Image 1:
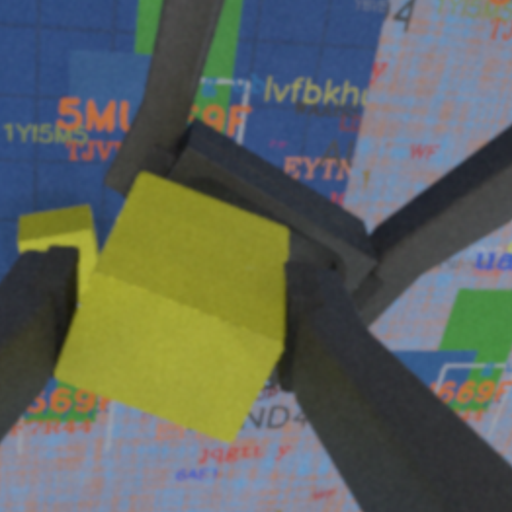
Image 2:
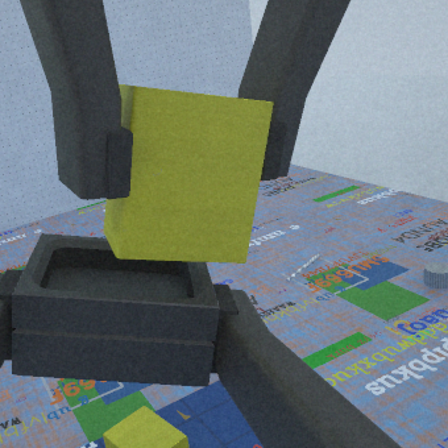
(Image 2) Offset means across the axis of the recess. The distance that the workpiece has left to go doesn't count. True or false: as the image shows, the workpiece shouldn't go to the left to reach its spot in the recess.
False
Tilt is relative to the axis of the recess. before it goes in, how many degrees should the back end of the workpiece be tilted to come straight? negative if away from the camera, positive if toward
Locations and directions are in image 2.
+5°
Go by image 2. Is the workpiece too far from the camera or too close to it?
Too close to the camera, by 4.8 mm.
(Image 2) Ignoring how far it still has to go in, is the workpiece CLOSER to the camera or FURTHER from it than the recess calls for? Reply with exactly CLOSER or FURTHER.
CLOSER
